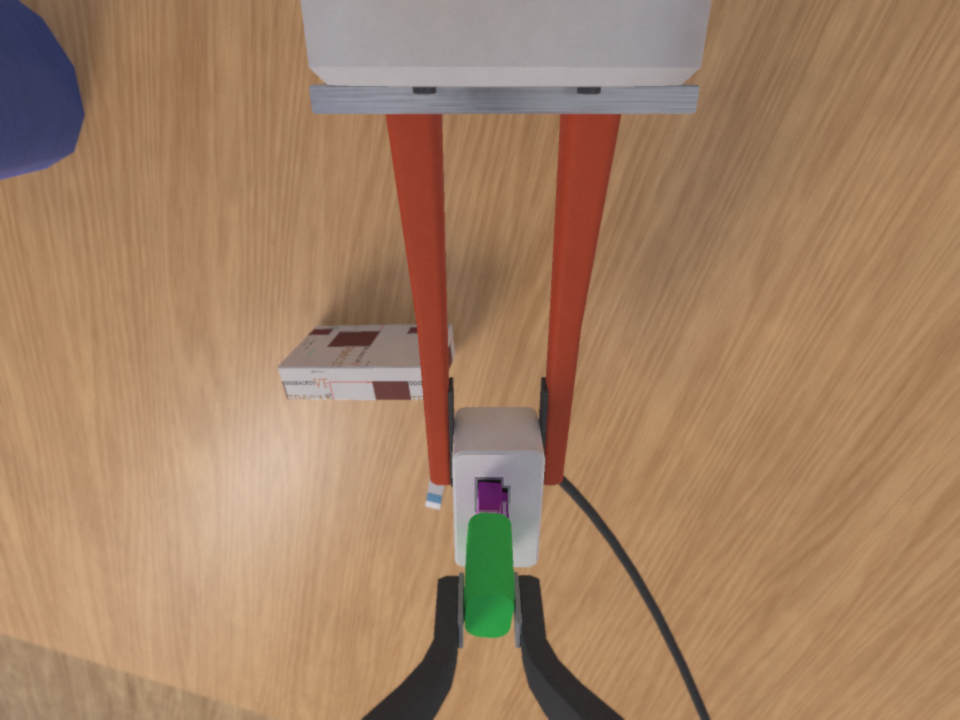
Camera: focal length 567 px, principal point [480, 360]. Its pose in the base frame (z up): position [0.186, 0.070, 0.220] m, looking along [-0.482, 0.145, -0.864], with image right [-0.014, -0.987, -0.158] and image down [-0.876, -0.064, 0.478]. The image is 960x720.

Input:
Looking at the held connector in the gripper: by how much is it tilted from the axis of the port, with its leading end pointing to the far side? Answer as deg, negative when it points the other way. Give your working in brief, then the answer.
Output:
If it were straight, the held connector would be seen about 42° from end-on
It's seen about 40° from end-on
Its rear end leans 42 - 40 = 2° to the near side, so its leading end points to the far side
Final answer: 2

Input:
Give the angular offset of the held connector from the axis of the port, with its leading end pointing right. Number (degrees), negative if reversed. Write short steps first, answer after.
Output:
Leading end at [488, 497]
30 mm back along its center line: [488, 575]
If it were straight, that would be at [490, 579]
The difference has a component of 1.9 px left
At about 3.95 px/mm, that's 1.9 / 3.95 = 0.5 mm
Its rear end leans asin(0.5 / 30) = 1° that way, so its leading end points right
Final answer: 1

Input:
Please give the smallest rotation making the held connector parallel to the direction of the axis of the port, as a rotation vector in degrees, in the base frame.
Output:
[1, -2, 0]

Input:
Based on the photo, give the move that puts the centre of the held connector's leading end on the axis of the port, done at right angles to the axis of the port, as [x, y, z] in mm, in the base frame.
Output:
[0.0, -0.1, 0.0]

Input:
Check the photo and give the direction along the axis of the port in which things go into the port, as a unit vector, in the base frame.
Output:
[0.00, 0.16, -0.99]

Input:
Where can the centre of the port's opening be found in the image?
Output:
[488, 494]

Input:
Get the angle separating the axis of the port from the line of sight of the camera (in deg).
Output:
42

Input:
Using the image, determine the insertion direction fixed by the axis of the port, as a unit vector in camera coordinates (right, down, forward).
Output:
[-0.01, -0.48, 0.88]

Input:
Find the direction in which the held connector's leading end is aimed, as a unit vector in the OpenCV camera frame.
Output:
[0.01, -0.44, 0.90]

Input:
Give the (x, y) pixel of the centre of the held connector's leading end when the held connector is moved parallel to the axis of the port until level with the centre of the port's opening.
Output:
[488, 494]
